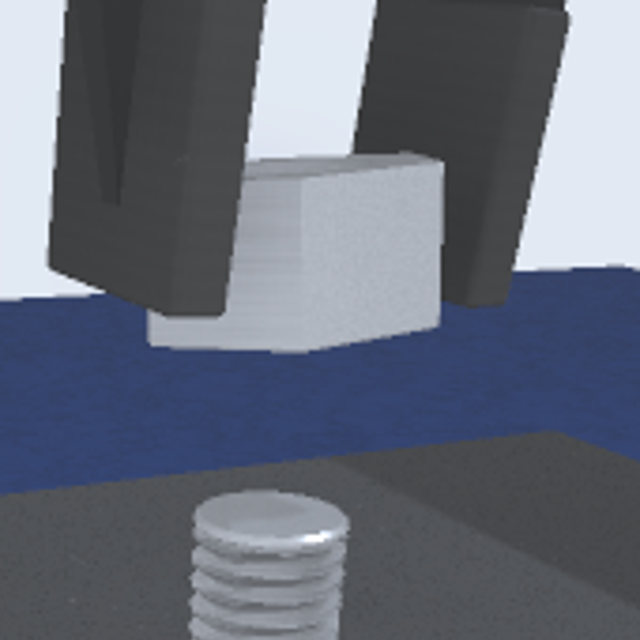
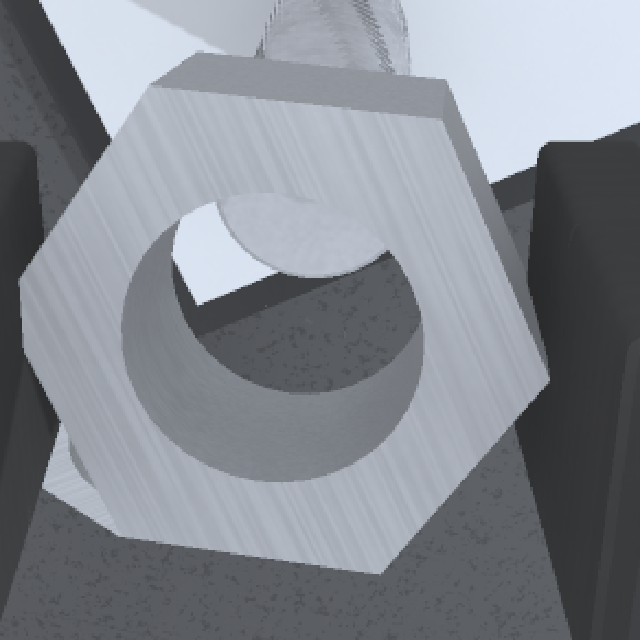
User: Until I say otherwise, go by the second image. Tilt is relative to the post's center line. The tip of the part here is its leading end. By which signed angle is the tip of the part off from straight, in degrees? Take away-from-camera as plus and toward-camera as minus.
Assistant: +4°

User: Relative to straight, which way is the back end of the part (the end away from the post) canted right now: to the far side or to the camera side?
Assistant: Camera side

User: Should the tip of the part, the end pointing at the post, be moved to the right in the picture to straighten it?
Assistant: No

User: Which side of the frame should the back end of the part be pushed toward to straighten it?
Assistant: Right

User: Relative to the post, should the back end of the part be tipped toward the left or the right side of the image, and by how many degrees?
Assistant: Toward the right side, 4 degrees
